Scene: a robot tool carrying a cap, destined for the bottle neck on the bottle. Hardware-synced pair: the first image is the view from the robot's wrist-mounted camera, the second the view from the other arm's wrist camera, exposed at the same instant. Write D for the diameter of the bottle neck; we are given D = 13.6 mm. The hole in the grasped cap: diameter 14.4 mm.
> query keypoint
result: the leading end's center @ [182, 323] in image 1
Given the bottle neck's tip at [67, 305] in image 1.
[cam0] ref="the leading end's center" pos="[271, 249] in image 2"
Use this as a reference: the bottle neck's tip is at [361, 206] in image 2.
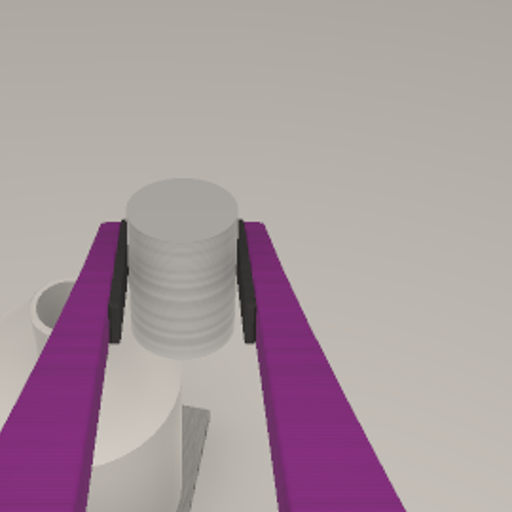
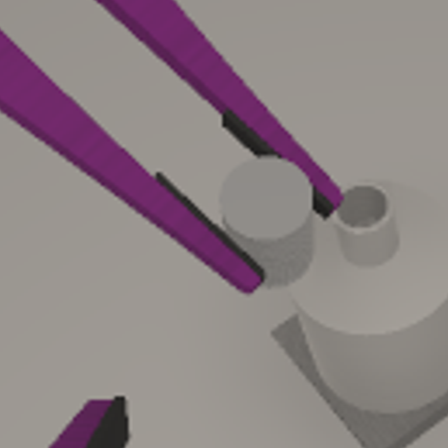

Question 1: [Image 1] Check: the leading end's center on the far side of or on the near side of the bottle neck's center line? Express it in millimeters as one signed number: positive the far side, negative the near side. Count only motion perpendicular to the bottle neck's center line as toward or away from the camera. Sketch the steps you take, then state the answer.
Image 1: leading end at [182, 323], bottle neck at [67, 305]
Image 2: leading end at [271, 249], bottle neck at [361, 206]
Let g be the gap along the axis, d the offset away from image 1's camera, and s the offset to the right in image 1
s ≈ 20.2 mm
In image 1 it looks -6.2 mm out along the axis: 0.62 g + 0.78 d - 0.07 s = -6.2
In image 2 it looks -4.7 mm out along the axis: 0.57 g - 0.6 d - 0.57 s = -4.7
Solving: g = 3.0 mm, d = -8.5 mm
Answer: -8.5
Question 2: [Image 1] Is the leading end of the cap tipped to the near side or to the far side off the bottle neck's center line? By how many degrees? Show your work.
Leading end at [182, 323]
20 mm back along its center line: [182, 229]
If it were straight, that would be at [182, 246]
The difference has a component of 18.3 px to the far side
At about 4.65 px/mm, that's 18.3 / 4.65 = 3.9 mm
Its rear end leans asin(3.9 / 20) = 11° that way, so its leading end points to the near side
Answer: near side, 11°
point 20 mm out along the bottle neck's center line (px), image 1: [57, 230]
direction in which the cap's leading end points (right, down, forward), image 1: [0.00, 0.87, 0.50]
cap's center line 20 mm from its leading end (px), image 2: [267, 207]
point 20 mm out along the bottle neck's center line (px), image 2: [349, 151]
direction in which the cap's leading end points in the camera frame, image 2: [-0.09, 0.38, 0.92]
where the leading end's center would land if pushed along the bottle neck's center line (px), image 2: [274, 257]
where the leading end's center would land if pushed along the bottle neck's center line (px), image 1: [182, 334]
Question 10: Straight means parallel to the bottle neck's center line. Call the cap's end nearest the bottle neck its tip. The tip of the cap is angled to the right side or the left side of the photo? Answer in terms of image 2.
It is angled to the left side.
